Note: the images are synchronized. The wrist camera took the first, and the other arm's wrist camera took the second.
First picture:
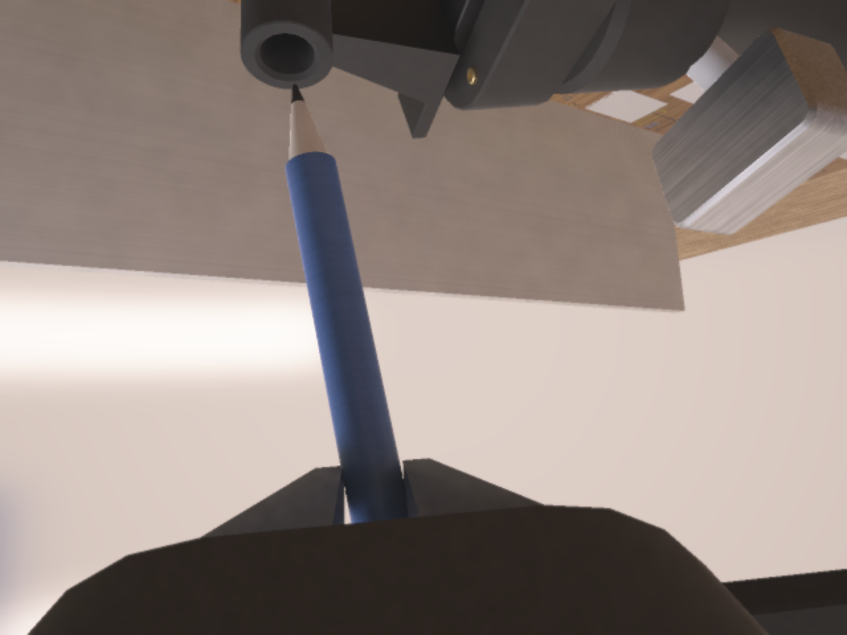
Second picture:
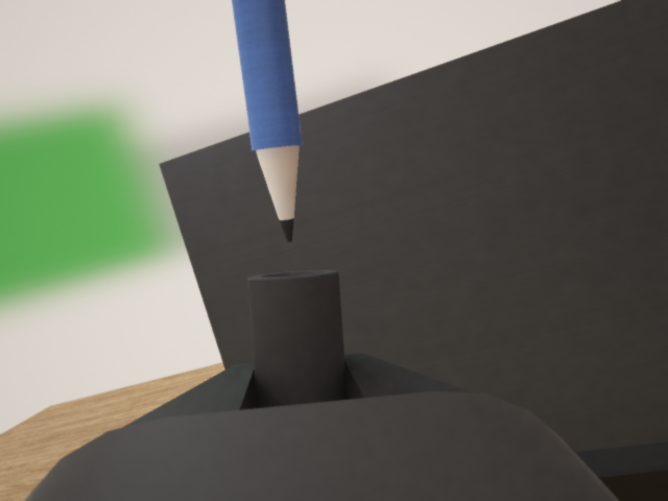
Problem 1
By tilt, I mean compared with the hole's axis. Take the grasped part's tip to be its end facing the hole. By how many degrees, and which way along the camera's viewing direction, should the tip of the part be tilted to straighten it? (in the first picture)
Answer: 4° away from the camera
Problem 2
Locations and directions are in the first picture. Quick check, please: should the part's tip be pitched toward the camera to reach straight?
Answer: No
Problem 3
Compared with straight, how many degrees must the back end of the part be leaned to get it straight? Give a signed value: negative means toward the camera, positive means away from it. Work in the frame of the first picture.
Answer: -4°
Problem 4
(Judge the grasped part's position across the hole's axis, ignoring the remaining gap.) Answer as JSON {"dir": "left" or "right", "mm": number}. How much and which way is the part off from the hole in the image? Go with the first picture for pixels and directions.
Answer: {"dir": "right", "mm": 1.5}
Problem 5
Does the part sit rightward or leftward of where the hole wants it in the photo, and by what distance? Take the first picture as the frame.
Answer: Rightward, 1.5 mm
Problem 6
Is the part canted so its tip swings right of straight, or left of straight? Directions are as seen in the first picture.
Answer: Left
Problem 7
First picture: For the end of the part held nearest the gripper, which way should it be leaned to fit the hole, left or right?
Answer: left
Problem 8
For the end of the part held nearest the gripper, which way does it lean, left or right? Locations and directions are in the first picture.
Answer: right
